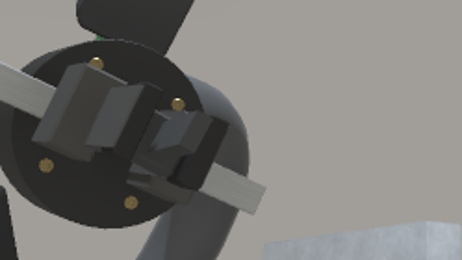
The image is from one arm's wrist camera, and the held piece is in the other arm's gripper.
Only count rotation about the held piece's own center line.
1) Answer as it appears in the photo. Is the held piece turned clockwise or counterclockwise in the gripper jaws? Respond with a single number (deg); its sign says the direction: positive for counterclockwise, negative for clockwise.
-4
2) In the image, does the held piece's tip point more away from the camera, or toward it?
Toward
